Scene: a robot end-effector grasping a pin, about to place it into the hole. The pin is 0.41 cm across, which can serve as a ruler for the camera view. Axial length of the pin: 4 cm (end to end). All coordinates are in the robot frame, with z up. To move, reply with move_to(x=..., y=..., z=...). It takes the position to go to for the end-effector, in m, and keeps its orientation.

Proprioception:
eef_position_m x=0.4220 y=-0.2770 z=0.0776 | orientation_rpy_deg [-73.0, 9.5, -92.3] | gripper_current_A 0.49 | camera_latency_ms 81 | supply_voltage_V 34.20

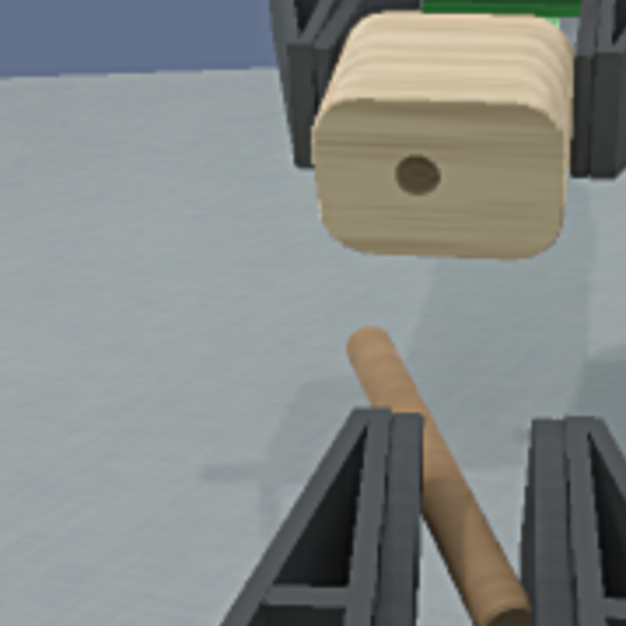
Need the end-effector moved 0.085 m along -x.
move_to(x=0.3370, y=-0.2770, z=0.0776)
